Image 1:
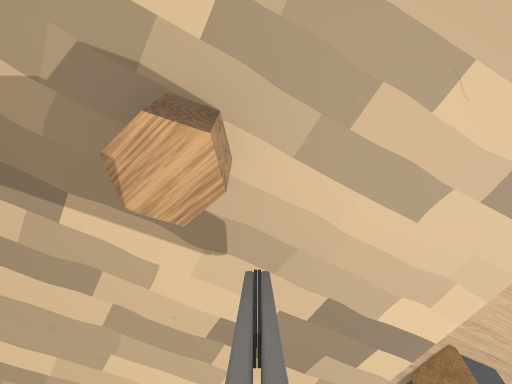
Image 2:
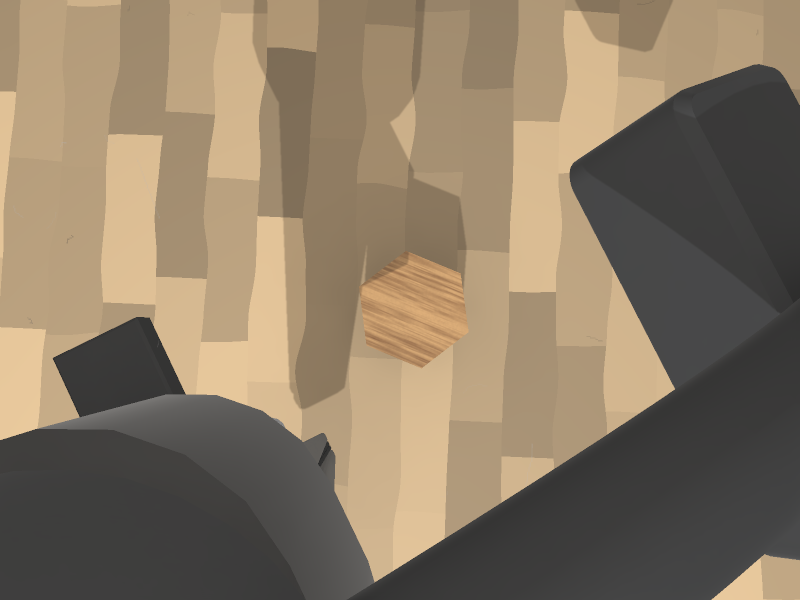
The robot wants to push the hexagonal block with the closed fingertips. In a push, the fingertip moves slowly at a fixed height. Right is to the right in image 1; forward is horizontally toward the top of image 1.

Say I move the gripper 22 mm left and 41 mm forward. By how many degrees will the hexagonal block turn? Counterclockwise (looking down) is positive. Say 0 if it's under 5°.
0

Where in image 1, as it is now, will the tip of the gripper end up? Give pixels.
(192, 192)

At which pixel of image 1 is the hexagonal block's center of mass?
(175, 157)

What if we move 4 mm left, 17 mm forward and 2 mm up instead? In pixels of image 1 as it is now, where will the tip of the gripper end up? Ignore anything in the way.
(246, 254)

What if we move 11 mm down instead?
(257, 267)

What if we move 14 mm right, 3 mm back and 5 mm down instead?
(291, 282)

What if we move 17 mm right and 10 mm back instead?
(299, 304)
